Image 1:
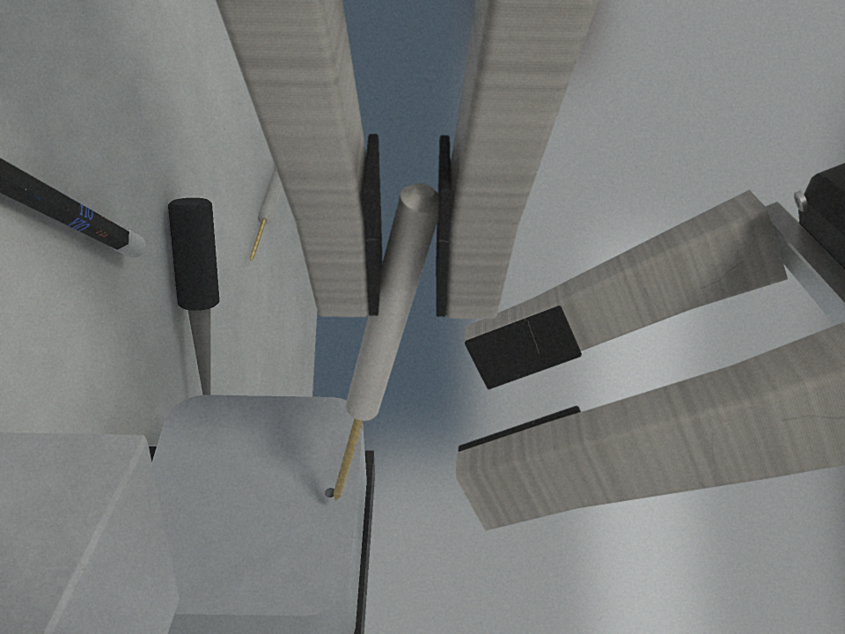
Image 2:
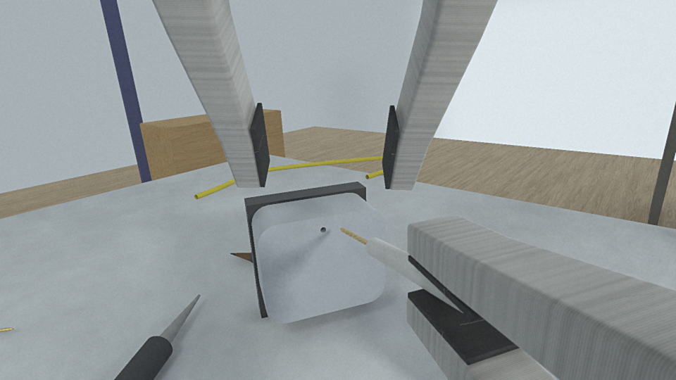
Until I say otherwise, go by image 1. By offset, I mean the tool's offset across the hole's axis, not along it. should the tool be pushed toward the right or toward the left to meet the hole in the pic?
toward the left
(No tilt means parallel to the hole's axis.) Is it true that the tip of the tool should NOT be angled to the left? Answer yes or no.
yes
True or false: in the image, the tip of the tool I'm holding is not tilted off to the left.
False
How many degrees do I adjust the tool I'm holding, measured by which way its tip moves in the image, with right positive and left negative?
12°
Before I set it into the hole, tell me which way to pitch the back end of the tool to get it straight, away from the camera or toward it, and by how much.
Away from the camera by 4°
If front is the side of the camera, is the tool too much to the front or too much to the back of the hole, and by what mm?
Too much to the front, 7.5 mm.
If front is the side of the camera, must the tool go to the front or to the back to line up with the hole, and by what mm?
To the back, 7.5 mm.
